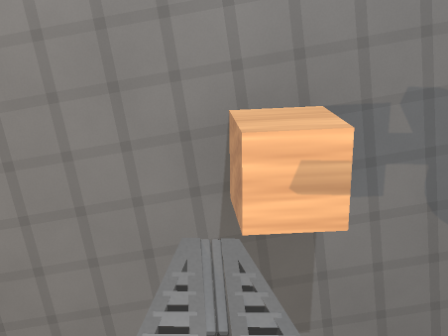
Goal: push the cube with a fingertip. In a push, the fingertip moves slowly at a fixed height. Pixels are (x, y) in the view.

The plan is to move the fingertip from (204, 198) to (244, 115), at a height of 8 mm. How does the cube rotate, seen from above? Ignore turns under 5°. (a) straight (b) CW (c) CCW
b
